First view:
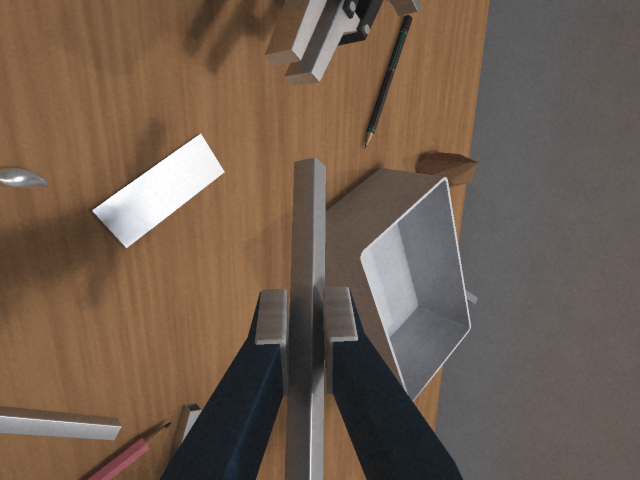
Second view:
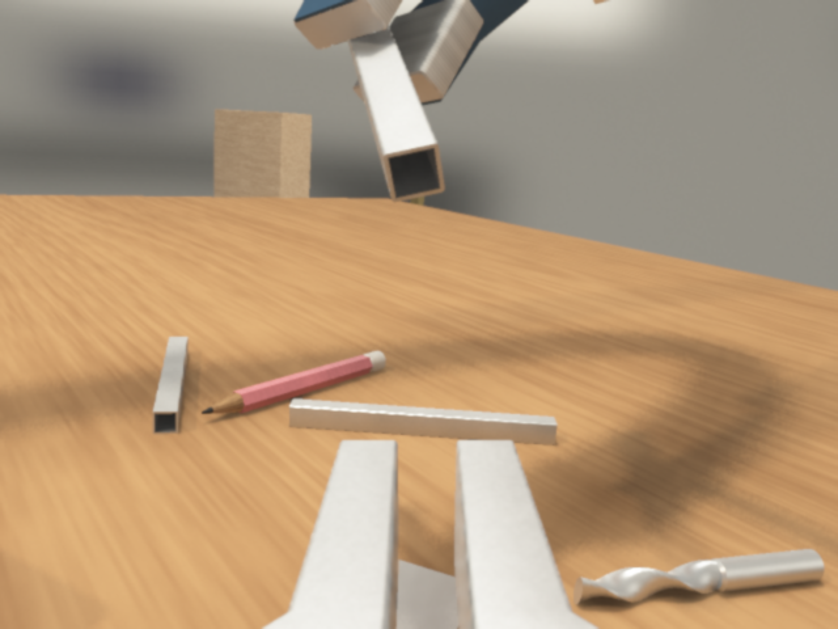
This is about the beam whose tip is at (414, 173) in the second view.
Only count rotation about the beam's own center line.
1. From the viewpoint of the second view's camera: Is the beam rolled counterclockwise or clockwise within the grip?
clockwise
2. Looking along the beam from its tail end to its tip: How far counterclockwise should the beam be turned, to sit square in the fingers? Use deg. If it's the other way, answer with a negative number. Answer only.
-29
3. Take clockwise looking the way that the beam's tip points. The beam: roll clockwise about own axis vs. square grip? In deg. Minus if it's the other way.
-29
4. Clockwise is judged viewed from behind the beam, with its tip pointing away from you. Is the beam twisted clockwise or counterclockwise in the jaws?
counterclockwise
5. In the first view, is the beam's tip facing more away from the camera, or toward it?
away
